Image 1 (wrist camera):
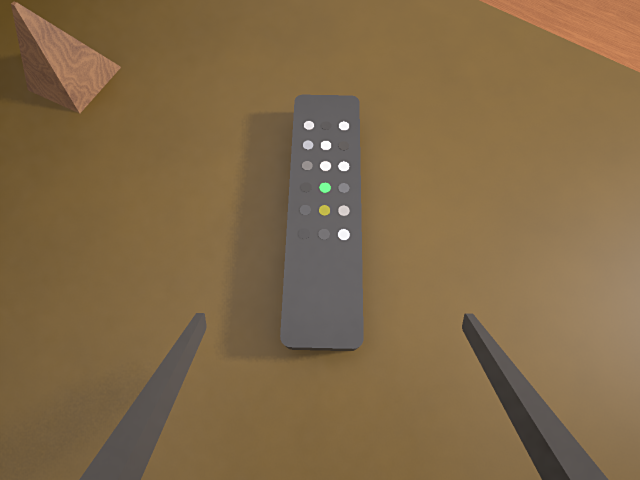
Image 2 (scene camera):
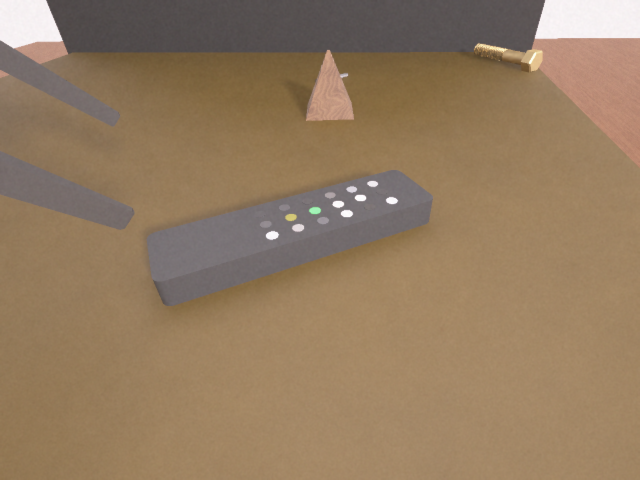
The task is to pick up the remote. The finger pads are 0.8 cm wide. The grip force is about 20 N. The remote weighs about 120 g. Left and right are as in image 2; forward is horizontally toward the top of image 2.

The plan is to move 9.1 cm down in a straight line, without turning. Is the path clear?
No.
